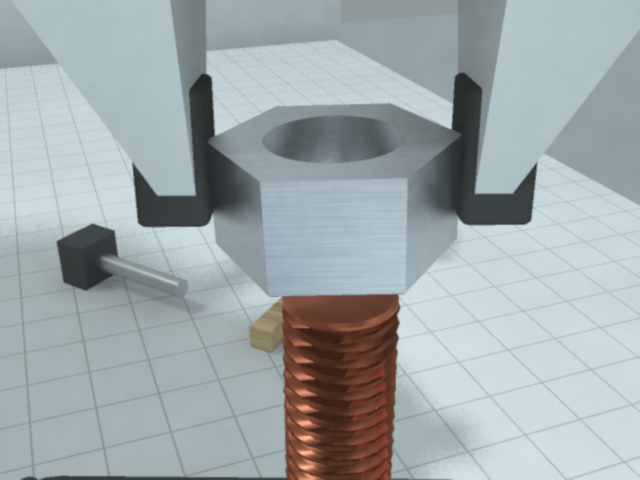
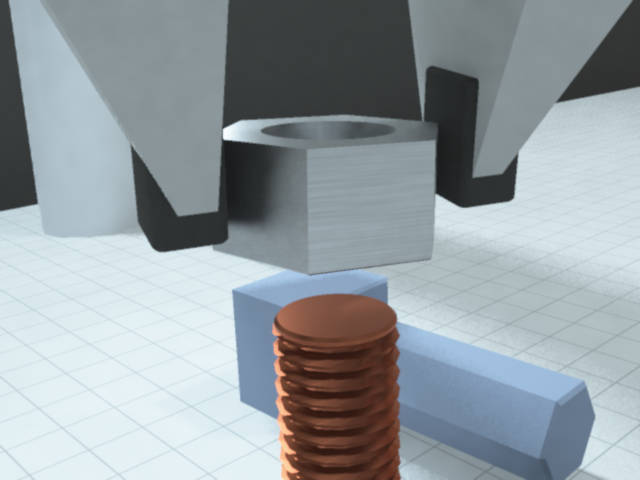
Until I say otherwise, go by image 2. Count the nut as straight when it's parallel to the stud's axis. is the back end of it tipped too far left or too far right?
right
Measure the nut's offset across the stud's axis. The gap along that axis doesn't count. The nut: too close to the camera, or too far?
Too far
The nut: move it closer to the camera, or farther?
Closer
